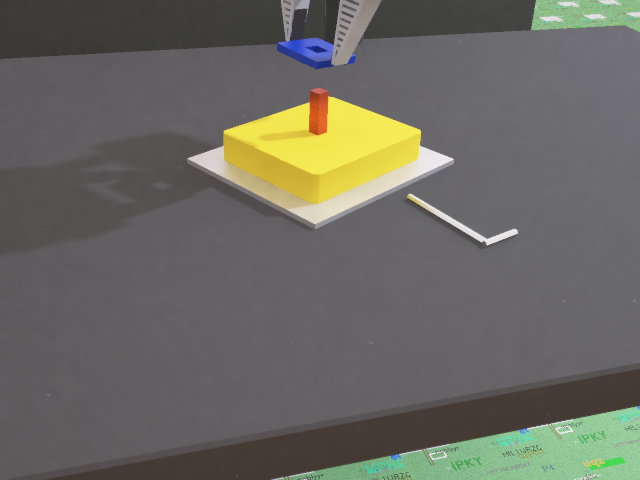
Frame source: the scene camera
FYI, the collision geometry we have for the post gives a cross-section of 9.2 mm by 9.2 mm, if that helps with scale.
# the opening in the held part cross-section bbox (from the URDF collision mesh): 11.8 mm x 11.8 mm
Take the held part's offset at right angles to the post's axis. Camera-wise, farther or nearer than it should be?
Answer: Nearer
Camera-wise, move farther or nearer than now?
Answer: Farther
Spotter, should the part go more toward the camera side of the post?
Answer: No
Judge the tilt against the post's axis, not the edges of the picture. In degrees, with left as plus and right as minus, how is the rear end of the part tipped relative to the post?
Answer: -7°
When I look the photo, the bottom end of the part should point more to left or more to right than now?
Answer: right
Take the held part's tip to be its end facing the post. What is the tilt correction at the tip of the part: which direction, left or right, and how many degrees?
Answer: Right, 7°
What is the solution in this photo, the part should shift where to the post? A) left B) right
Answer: B
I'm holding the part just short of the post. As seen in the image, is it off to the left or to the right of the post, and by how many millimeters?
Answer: To the left, 3 mm
